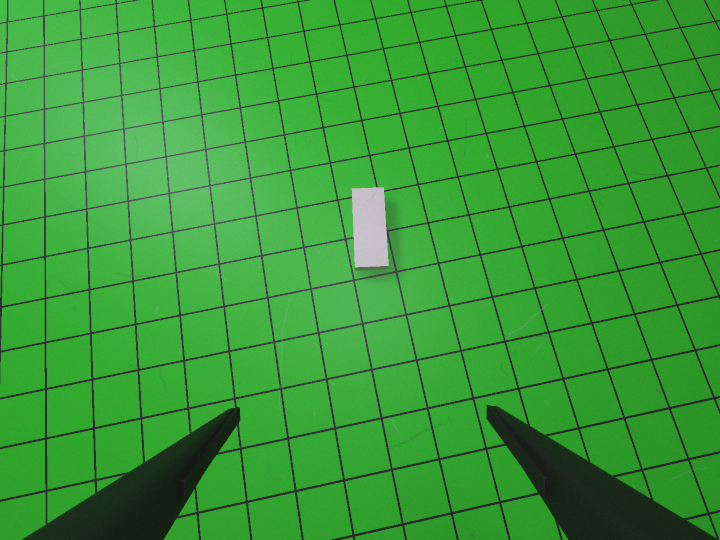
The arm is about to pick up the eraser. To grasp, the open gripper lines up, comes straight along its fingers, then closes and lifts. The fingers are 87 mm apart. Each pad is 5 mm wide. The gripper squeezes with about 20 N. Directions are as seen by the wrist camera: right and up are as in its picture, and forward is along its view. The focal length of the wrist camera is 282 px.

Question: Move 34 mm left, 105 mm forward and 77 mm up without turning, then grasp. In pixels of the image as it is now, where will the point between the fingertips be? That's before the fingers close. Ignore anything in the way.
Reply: (314, 233)

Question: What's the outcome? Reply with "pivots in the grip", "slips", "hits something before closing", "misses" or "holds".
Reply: hits something before closing

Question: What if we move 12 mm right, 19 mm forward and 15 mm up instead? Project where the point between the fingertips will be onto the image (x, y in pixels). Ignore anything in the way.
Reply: (389, 354)

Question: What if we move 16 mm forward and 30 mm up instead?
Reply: (362, 320)

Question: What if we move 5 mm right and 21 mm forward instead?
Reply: (374, 387)

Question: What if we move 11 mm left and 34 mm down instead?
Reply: (332, 508)

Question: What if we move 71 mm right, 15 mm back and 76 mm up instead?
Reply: (600, 183)

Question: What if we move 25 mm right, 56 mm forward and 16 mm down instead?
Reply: (406, 391)

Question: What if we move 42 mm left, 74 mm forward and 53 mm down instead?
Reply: (293, 437)

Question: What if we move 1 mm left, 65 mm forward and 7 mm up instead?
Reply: (359, 344)
